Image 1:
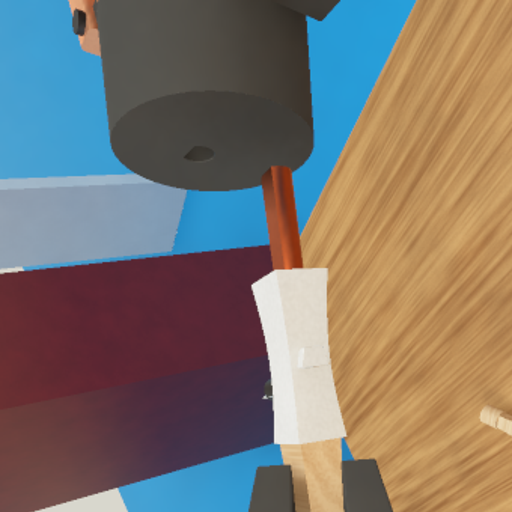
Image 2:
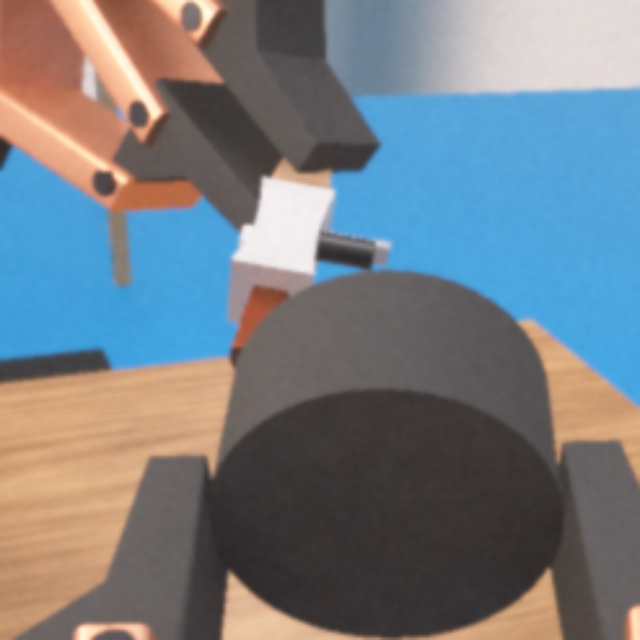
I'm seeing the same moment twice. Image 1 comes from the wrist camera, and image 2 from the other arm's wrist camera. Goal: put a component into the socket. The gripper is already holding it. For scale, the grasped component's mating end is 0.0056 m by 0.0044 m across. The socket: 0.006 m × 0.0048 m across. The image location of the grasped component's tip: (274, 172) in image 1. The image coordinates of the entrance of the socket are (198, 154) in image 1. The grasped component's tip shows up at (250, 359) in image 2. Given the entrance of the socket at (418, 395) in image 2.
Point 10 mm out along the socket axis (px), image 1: (203, 211)
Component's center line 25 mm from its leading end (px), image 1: (295, 329)
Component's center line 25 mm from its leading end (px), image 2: (278, 269)
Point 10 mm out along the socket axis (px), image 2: (419, 344)
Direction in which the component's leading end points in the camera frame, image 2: [-0.06, 0.66, -0.75]
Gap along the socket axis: 11 mm
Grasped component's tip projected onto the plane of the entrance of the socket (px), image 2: (240, 413)
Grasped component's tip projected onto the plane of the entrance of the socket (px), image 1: (269, 102)

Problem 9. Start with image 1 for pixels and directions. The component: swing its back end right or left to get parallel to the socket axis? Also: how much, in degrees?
4° left

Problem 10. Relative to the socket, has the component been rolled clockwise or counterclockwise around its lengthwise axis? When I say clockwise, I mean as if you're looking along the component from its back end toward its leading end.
Counterclockwise

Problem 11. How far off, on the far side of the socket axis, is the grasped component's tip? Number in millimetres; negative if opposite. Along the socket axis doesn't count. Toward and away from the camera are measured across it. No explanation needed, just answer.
-17

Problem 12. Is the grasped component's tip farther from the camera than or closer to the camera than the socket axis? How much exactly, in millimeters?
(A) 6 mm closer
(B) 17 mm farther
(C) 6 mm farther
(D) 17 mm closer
D

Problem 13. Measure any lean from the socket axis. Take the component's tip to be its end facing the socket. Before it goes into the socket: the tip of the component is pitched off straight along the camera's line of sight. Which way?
Toward the lens

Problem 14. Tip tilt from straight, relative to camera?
5° toward the camera.

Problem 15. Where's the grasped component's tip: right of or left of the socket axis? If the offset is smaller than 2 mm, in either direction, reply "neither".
Right

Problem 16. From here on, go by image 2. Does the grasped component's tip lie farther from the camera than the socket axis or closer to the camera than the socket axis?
Farther
